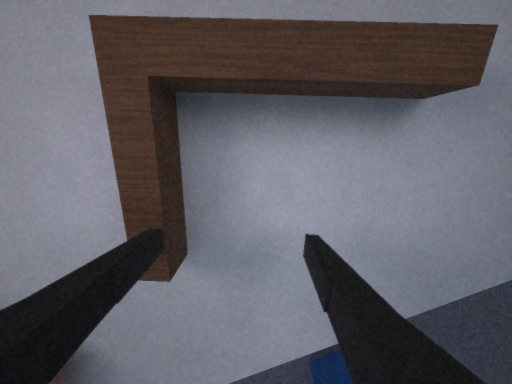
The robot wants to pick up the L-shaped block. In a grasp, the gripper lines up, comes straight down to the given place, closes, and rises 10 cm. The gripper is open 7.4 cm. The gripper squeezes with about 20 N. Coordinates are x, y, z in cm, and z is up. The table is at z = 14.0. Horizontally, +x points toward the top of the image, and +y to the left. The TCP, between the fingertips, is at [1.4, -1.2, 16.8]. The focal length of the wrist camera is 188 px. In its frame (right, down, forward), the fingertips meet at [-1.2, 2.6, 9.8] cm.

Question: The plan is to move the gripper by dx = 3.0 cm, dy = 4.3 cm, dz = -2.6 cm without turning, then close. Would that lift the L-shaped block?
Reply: Yes

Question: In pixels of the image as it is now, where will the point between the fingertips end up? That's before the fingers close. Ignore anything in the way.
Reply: [167, 175]

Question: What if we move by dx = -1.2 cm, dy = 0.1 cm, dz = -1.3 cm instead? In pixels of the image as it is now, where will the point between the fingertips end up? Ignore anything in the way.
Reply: [234, 248]

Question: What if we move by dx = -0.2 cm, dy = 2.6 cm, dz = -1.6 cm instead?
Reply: [194, 230]

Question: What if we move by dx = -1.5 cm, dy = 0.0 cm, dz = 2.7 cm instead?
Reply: [225, 309]

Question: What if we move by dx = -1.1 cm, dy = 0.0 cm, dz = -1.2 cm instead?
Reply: [236, 247]

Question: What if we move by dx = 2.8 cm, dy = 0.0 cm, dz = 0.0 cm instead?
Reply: [231, 190]

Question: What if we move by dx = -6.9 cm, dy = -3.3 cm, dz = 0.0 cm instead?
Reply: [290, 342]

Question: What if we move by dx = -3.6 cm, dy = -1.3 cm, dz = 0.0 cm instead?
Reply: [258, 299]

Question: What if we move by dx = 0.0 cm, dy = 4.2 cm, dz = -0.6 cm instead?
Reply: [159, 235]
